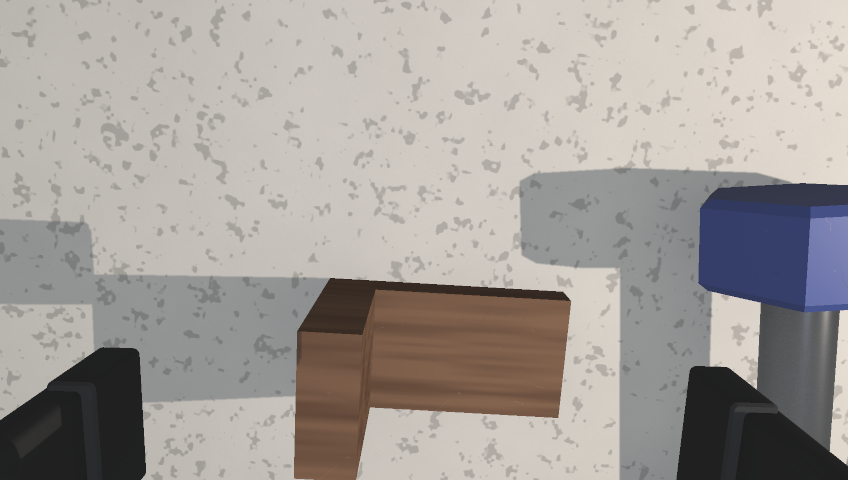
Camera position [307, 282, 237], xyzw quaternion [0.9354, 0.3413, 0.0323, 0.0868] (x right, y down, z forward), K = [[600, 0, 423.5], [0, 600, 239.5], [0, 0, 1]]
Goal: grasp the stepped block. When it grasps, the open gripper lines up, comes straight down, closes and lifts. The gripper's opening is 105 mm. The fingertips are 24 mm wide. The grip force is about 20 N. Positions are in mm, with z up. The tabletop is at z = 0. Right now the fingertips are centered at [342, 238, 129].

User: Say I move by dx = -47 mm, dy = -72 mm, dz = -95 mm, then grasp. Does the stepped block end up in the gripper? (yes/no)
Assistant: no

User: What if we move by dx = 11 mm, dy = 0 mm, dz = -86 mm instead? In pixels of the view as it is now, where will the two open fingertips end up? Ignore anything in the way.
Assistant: [286, 312] and [596, 322]
